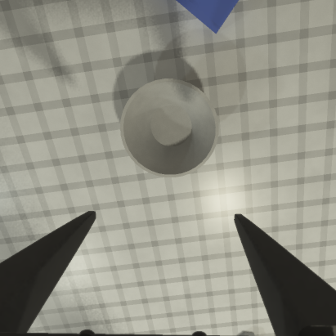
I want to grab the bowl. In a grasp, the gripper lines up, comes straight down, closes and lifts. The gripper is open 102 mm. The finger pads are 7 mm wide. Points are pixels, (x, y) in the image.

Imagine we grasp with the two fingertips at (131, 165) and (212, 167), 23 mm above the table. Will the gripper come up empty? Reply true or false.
true
